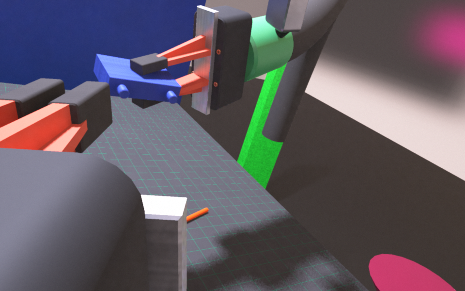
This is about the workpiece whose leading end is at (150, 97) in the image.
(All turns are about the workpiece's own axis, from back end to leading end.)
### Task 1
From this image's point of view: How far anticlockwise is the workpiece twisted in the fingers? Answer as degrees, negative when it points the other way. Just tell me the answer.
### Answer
-14.6

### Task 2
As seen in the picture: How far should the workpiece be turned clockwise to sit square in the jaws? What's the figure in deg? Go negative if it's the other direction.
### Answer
-14.6

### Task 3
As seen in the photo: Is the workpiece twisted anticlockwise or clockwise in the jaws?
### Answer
Clockwise

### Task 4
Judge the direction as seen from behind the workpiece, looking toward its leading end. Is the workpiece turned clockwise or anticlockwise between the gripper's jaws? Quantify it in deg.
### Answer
Anticlockwise, 14.6°

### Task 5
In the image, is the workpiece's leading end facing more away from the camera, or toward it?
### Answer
Toward
